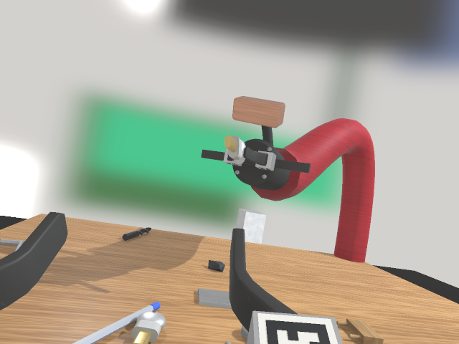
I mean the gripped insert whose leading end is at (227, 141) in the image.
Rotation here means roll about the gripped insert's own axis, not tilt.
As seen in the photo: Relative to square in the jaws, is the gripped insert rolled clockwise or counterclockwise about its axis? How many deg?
Counterclockwise, 10.1°
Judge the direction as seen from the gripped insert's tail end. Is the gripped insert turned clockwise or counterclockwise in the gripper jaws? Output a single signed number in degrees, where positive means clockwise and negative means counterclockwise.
10.1
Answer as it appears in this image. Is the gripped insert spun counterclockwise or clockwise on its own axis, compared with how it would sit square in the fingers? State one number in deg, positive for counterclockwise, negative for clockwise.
10.1
